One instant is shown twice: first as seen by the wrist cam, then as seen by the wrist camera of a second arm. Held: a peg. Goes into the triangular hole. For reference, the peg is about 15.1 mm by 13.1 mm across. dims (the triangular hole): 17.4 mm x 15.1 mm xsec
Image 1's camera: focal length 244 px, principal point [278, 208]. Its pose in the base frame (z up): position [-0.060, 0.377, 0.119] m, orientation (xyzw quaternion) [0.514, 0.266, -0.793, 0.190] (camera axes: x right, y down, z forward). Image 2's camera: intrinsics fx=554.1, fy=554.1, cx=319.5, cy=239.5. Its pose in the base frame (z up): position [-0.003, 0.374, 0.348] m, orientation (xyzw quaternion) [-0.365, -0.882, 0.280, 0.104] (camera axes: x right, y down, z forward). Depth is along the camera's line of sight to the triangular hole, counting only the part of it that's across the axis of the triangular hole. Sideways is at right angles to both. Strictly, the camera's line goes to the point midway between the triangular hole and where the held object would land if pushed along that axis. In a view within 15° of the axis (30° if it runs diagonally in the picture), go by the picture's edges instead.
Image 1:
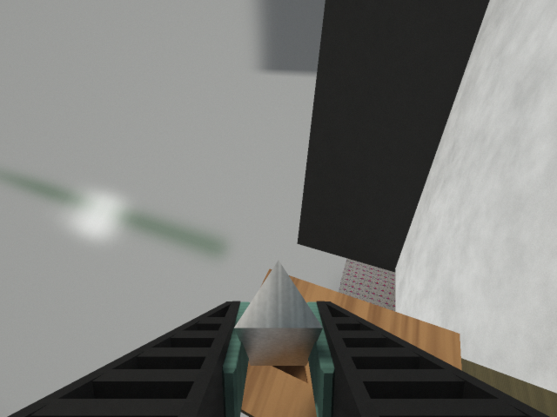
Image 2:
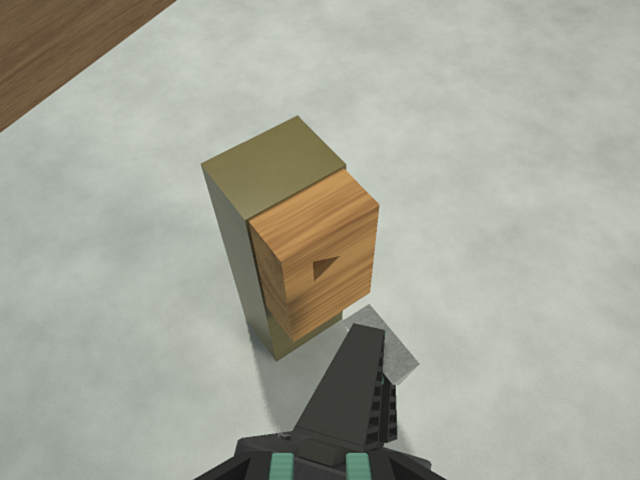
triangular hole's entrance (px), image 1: [289, 357]
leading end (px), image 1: [278, 347]
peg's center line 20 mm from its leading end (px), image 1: [278, 324]
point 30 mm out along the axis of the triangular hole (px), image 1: [283, 332]
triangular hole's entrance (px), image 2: [322, 266]
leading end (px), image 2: [354, 316]
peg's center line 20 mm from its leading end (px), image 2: [383, 353]
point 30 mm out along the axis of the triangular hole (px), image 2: [363, 314]
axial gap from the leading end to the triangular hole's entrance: 28 mm
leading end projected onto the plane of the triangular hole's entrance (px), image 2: [316, 270]
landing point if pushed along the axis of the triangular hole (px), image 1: [285, 368]
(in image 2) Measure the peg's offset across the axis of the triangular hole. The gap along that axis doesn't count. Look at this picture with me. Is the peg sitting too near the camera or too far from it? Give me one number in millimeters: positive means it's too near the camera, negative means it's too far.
+1 mm
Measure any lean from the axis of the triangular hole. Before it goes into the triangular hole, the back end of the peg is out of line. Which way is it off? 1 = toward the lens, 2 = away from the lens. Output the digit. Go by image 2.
2
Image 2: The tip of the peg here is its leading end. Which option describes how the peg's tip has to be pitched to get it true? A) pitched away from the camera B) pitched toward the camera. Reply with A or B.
A
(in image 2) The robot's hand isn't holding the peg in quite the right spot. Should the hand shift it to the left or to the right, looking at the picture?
It should shift it to the right.
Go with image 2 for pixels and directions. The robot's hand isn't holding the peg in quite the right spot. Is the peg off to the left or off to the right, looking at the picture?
It's off to the left.
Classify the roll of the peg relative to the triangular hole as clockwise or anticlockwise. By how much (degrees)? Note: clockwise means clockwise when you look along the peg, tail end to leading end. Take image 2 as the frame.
23 degrees anticlockwise
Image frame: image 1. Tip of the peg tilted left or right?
Left
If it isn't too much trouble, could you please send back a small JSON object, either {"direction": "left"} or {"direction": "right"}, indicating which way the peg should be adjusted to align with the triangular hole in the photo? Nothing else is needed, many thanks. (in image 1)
{"direction": "right"}
